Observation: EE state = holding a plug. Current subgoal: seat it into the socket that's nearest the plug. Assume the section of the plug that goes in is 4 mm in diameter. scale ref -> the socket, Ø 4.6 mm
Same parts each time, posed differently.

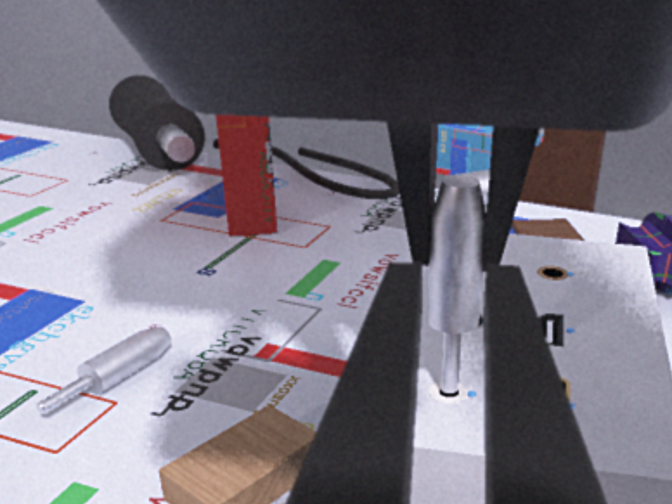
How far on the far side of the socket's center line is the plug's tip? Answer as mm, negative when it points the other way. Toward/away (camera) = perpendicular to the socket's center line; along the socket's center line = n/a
0
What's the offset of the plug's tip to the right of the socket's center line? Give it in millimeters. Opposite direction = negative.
0
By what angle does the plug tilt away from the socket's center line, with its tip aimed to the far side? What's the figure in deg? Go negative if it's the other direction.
0
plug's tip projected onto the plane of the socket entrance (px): (449, 391)
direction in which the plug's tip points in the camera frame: [-0.04, 0.86, 0.51]

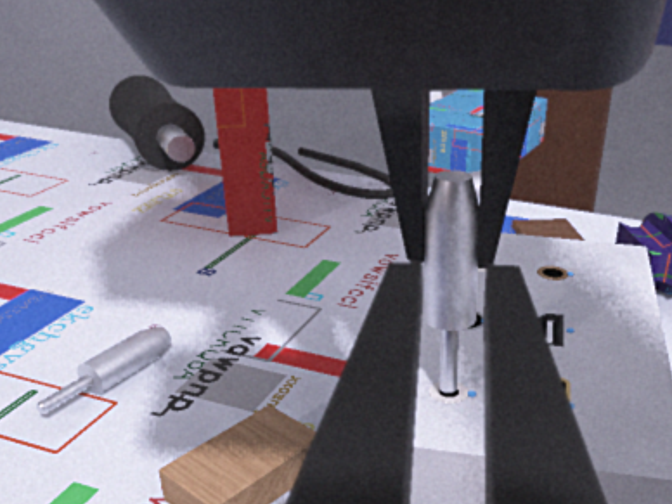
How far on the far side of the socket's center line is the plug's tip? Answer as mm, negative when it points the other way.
-1
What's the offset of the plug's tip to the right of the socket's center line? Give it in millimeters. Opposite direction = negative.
0
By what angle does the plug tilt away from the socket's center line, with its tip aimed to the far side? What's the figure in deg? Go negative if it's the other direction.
-2
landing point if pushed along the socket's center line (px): (448, 394)
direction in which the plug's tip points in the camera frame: [-0.01, 0.87, 0.49]

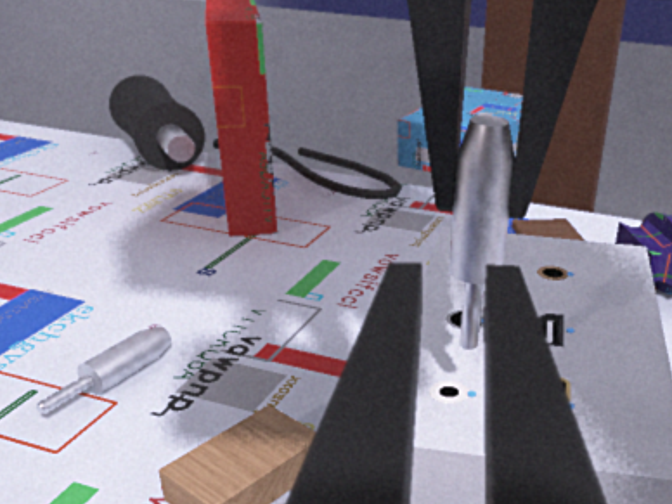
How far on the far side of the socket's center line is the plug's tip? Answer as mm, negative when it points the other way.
0
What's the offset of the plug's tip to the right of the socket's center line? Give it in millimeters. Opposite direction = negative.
4
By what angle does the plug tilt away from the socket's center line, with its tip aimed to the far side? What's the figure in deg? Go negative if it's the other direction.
0
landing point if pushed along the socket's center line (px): (465, 393)
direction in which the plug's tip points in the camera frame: [-0.06, 0.85, 0.52]

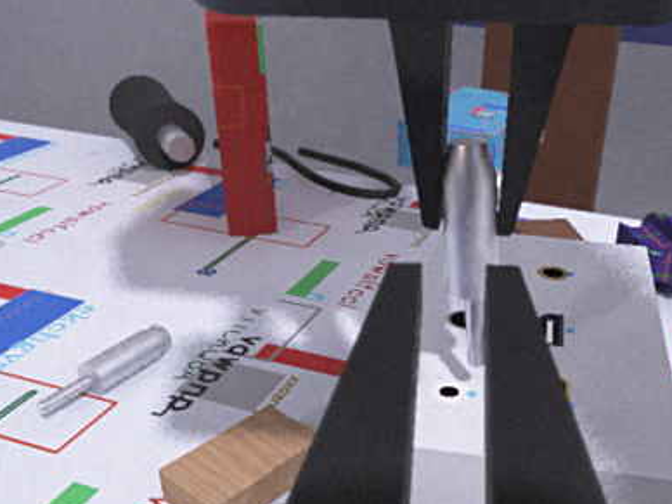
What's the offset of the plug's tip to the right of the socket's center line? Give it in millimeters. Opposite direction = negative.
6
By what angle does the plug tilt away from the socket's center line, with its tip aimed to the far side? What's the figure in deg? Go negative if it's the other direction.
-3
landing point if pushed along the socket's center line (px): (474, 393)
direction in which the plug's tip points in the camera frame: [0.06, 0.89, 0.46]

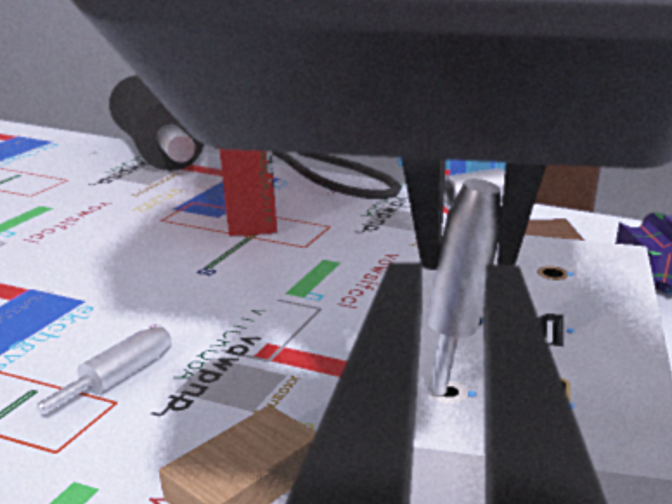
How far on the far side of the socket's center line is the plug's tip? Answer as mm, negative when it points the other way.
-1
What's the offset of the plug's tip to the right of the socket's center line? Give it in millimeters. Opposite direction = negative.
-3
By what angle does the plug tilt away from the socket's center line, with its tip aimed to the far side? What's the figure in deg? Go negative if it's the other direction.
0
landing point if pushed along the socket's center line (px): (437, 394)
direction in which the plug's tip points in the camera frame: [-0.18, 0.84, 0.51]

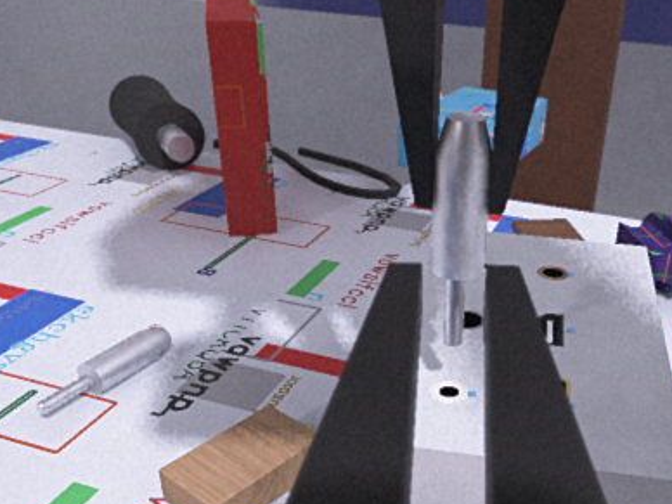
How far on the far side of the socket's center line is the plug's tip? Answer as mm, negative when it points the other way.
0
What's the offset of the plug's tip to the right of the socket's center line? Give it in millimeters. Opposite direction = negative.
0
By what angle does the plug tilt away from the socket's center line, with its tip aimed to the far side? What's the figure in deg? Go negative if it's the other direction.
0
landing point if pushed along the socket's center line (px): (450, 392)
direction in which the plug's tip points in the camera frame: [-0.04, 0.86, 0.51]

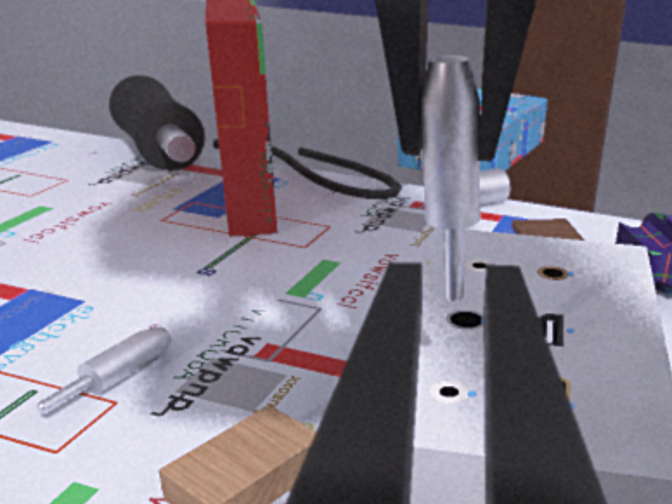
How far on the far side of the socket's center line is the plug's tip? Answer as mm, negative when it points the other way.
3
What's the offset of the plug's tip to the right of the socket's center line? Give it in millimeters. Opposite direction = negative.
0
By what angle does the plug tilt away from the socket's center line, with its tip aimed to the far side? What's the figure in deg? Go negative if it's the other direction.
0
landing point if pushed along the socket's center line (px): (450, 384)
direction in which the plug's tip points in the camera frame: [0.03, 0.86, 0.51]

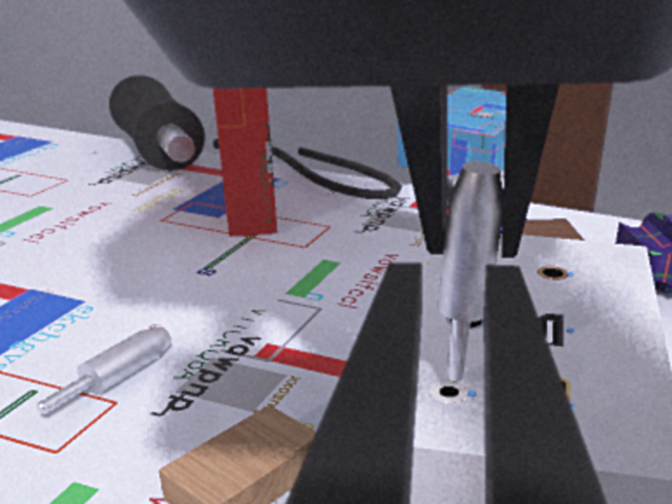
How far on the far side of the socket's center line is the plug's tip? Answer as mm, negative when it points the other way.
1
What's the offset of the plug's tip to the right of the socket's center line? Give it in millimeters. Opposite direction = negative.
1
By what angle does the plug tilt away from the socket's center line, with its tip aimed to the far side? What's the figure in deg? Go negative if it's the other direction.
1
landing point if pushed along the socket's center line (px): (453, 390)
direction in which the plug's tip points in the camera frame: [-0.10, 0.85, 0.52]
